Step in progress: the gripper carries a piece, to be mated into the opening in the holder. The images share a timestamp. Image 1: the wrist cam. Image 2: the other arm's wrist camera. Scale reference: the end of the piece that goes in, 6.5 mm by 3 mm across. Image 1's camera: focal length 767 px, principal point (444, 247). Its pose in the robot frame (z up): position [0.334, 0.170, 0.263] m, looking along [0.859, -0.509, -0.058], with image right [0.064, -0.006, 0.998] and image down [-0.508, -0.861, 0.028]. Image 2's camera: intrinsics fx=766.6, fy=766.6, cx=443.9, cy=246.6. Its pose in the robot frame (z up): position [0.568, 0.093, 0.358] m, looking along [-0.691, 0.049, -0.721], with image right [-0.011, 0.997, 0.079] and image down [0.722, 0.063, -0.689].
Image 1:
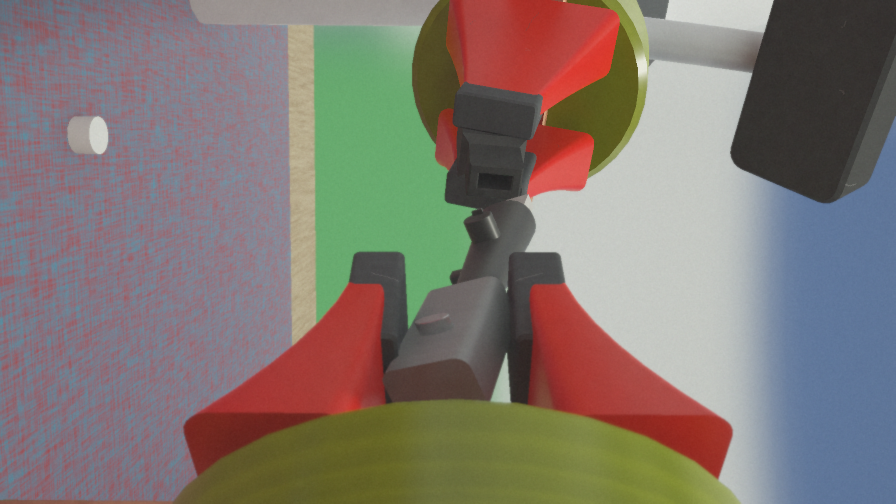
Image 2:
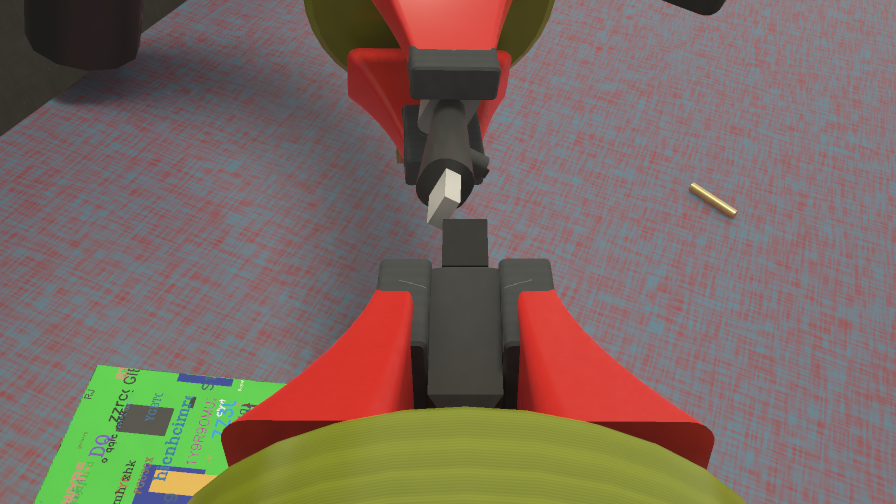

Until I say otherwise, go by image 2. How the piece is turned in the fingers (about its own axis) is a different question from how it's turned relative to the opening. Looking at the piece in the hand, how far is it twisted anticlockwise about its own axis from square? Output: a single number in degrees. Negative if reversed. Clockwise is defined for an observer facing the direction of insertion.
23
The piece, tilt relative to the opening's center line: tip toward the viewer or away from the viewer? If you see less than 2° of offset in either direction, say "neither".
Toward
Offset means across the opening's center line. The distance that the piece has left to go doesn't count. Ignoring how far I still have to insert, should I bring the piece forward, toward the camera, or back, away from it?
I should bring it back.
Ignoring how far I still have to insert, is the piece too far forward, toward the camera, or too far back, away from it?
It's too far forward.
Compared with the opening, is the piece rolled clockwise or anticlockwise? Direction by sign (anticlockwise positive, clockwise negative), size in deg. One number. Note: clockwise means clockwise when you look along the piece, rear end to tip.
29
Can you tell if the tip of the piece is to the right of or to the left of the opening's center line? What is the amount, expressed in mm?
Left, 4 mm
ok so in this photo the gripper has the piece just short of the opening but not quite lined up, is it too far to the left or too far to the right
too far to the left
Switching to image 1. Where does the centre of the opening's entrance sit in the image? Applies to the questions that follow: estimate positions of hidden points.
(494, 182)
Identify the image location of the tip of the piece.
(516, 204)
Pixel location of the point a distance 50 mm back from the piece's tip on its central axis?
(455, 344)
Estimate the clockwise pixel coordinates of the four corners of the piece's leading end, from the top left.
(498, 201), (528, 193), (533, 206), (504, 214)
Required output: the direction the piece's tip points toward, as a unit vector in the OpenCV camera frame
[0.26, -0.46, 0.85]
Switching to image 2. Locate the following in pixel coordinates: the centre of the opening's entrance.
(465, 238)
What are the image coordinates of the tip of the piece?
(443, 213)
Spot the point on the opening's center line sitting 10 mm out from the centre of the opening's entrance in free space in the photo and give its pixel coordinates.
(464, 197)
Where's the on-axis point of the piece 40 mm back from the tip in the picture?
(448, 112)
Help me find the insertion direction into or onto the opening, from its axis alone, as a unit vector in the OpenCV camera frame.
[-0.02, 0.76, -0.65]
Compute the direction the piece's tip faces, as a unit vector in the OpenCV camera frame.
[-0.03, 0.57, -0.82]
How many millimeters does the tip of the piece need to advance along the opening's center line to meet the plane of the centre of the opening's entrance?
2 mm
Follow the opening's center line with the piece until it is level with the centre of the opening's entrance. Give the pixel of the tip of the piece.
(443, 220)
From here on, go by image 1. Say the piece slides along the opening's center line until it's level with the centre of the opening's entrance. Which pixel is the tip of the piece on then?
(515, 200)
